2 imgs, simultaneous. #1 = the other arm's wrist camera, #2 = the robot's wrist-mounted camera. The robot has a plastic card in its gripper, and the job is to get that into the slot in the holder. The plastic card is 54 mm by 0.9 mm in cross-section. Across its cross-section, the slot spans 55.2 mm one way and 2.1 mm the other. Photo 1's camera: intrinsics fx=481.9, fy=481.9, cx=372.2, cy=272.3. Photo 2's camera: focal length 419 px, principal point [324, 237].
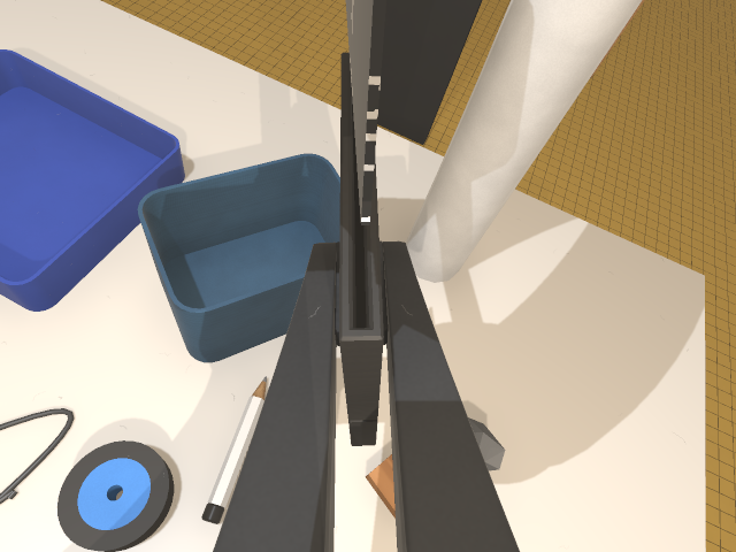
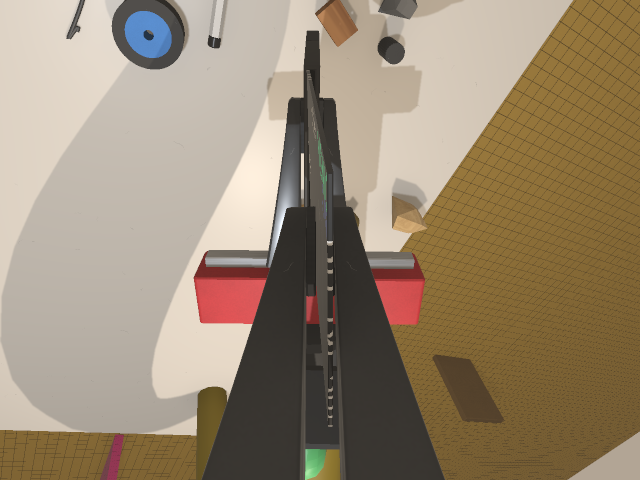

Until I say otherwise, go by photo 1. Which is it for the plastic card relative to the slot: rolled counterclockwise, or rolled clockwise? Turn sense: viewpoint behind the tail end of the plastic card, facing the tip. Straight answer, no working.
Counterclockwise
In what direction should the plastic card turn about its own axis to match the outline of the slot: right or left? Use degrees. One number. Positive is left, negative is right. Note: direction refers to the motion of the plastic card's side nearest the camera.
+2
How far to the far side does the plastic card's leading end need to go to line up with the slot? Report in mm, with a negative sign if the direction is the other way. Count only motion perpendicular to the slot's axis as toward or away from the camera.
-3.2
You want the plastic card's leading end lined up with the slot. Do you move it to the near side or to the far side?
Near side
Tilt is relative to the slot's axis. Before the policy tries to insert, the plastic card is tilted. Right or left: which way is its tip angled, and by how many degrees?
Left, 3 degrees
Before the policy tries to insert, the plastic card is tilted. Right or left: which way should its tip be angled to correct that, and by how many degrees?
Right, 3 degrees
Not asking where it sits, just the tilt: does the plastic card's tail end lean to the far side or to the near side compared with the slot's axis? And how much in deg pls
7° to the far side
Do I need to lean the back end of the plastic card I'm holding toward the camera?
Yes.
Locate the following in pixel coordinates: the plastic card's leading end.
[354, 85]
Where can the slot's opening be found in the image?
[358, 164]
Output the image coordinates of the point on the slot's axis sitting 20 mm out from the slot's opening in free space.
[355, 42]
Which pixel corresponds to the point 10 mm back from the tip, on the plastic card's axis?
[356, 8]
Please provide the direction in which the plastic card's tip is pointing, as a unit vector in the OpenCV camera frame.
[-0.06, 0.63, 0.78]
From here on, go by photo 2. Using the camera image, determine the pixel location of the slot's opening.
[311, 147]
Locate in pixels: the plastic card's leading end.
[310, 153]
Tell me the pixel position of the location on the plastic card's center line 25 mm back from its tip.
[313, 182]
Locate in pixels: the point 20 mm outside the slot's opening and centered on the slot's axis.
[310, 173]
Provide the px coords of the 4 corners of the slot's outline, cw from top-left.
[308, 71], [314, 71], [313, 209], [308, 209]
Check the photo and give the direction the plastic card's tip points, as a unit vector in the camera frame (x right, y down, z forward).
[-0.07, -0.50, 0.86]
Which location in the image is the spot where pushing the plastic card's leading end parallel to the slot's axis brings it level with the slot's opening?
[310, 139]
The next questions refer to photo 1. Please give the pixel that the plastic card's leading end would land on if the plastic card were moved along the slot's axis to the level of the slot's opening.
[356, 149]
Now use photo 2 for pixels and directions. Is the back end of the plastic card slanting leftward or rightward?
It slants rightward.
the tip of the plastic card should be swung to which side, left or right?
right
